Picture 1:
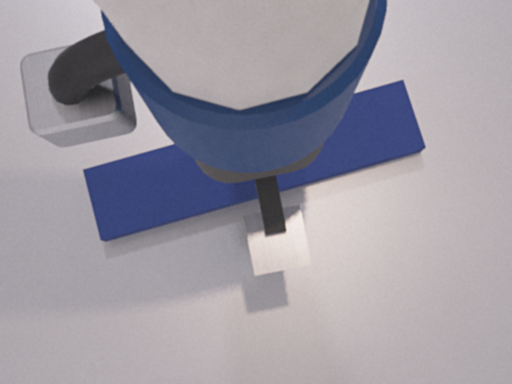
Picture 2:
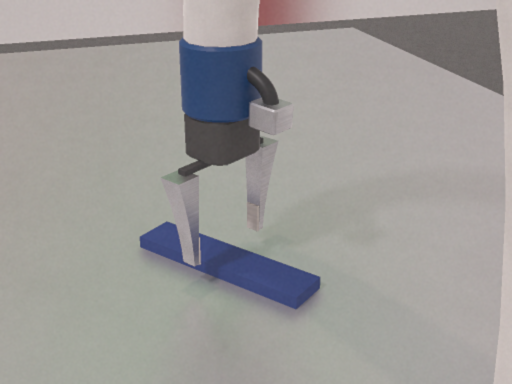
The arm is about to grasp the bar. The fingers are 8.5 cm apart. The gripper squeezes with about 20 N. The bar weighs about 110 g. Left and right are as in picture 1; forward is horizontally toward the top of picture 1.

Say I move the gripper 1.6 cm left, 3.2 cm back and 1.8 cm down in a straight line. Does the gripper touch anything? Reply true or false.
true
